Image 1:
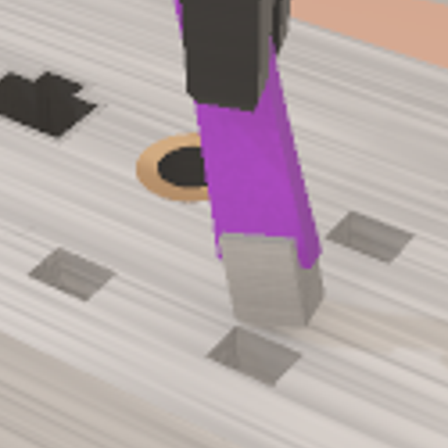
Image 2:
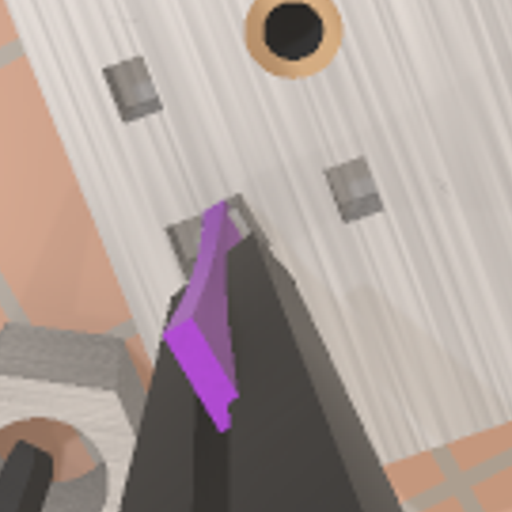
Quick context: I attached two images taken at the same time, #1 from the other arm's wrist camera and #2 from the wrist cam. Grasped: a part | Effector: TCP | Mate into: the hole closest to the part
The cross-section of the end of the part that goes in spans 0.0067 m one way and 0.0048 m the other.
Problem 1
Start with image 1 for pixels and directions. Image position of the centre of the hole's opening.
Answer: [254, 355]
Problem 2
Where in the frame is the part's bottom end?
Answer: [280, 310]
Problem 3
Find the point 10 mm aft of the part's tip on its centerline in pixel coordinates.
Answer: [261, 216]
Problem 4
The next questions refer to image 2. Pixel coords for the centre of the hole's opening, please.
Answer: [195, 247]
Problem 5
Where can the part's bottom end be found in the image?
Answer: [237, 227]
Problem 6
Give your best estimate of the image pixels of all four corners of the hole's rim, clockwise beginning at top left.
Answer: [164, 227], [204, 212], [226, 266], [185, 281]
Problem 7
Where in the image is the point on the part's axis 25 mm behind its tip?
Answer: [225, 284]
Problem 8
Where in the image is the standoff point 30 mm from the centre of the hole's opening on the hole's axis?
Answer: [191, 377]
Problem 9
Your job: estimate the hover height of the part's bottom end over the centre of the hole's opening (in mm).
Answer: 0.8
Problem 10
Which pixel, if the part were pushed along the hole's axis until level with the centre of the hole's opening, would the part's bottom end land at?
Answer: [237, 224]
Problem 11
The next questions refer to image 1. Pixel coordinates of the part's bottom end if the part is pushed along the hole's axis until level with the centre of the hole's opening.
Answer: [280, 317]
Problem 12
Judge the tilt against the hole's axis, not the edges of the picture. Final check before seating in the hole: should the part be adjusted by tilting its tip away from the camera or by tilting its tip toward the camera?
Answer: It should be adjusted by tilting its tip 6° away from the camera.
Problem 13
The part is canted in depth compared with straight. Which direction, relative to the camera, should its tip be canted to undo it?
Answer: Away from the camera
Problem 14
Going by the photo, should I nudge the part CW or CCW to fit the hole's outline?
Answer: Nudge it 11° CW.
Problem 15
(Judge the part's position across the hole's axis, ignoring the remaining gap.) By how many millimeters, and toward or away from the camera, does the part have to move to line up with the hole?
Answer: 5.0 mm toward the camera.
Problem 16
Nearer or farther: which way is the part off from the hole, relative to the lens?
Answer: Farther
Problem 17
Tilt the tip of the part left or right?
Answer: Left
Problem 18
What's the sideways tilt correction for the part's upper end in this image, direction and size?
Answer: Right, 9°
